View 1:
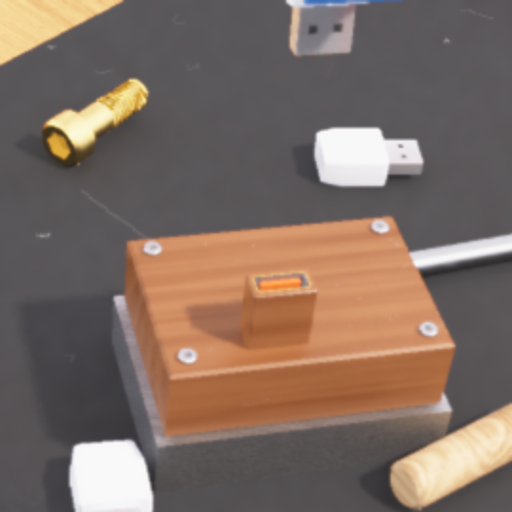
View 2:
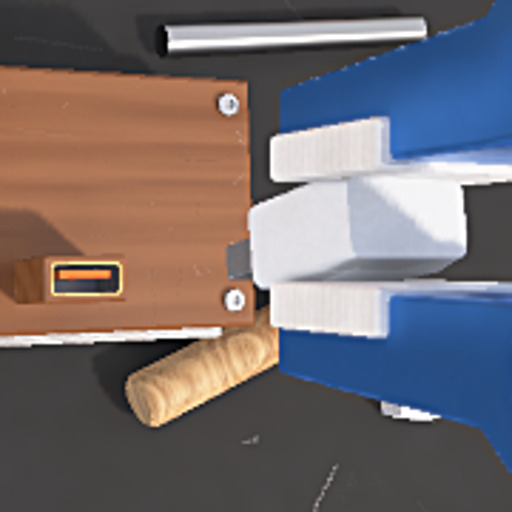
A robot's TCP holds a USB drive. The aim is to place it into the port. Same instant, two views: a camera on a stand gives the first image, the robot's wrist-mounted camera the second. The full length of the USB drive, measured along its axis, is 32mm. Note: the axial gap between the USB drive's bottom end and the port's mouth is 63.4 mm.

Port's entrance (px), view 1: [281, 282]
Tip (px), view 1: [319, 49]
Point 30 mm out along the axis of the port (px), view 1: [296, 180]
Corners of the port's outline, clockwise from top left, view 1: [253, 277], [304, 272], [310, 286], [259, 291]
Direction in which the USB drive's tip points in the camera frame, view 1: [-0.06, 0.74, 0.67]
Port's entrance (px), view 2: [86, 278]
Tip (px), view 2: [265, 263]
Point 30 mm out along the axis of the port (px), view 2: [155, 272]
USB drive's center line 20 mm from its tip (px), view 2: [348, 236]
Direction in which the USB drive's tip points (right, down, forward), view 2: [-0.44, 0.12, 0.89]
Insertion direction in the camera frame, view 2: [-0.44, 0.01, 0.90]
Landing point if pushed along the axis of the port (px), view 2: [92, 278]
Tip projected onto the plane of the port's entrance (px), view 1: [286, 281]
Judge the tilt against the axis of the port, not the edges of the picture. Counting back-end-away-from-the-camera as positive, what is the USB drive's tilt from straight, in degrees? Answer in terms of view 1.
5.9 degrees
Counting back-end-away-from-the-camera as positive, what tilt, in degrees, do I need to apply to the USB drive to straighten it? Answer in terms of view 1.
-5.9 degrees
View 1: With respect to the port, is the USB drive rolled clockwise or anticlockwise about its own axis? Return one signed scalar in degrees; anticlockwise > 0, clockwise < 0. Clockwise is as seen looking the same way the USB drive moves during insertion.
-0.8
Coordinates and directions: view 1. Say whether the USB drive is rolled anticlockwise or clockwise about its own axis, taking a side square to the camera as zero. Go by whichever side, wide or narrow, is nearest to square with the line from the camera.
Anticlockwise
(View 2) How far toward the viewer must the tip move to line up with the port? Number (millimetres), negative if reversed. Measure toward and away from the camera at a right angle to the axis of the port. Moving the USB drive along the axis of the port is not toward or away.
1
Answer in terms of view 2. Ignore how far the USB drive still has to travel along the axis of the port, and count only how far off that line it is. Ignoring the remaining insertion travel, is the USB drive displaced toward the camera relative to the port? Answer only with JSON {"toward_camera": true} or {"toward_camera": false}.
{"toward_camera": false}
